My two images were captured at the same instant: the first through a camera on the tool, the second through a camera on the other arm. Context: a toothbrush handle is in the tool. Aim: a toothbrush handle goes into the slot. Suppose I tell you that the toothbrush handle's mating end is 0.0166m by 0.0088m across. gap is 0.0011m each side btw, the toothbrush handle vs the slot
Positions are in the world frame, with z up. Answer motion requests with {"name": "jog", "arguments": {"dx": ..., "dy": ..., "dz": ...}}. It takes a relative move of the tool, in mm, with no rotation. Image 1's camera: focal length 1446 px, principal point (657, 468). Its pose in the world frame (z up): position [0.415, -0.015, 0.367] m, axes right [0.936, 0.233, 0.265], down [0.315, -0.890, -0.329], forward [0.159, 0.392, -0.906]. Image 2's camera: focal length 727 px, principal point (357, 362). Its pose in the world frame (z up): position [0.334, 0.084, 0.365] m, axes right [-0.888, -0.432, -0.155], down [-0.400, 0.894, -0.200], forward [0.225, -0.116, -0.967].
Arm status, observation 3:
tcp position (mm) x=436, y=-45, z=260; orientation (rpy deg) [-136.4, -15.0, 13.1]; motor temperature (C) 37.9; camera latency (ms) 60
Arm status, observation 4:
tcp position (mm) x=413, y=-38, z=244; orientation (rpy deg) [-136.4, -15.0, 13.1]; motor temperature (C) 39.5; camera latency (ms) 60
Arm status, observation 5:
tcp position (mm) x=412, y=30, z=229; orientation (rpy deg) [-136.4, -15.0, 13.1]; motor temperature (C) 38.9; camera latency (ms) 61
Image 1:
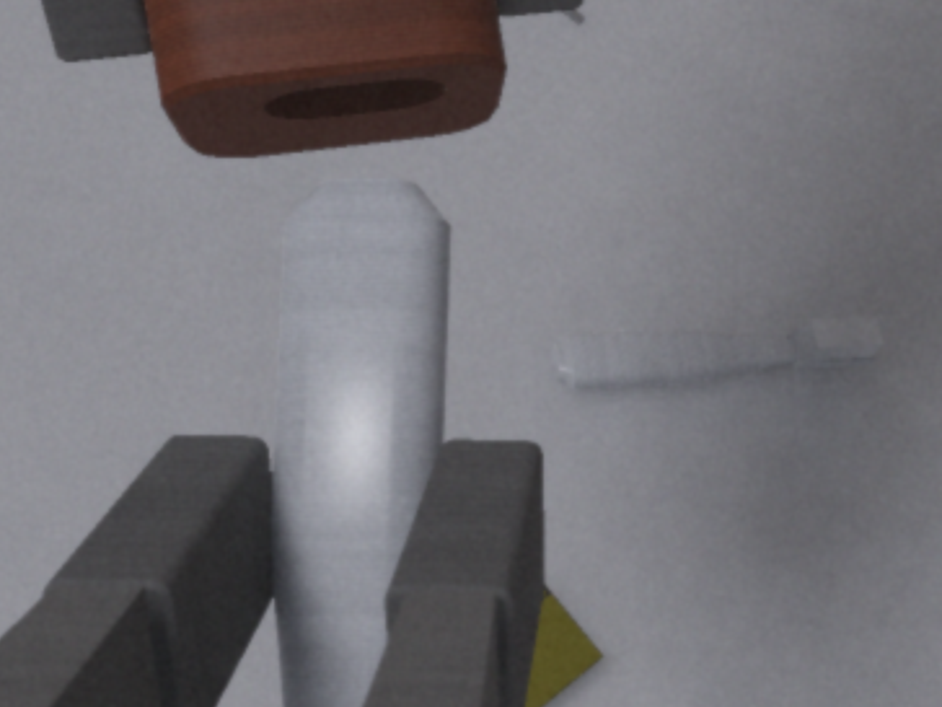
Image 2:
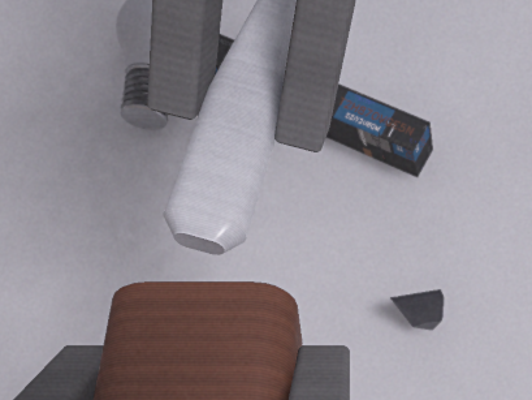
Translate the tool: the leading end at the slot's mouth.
{"name": "jog", "arguments": {"dx": -5, "dy": 11, "dz": -3}}
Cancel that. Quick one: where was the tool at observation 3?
x=436, y=-45, z=260
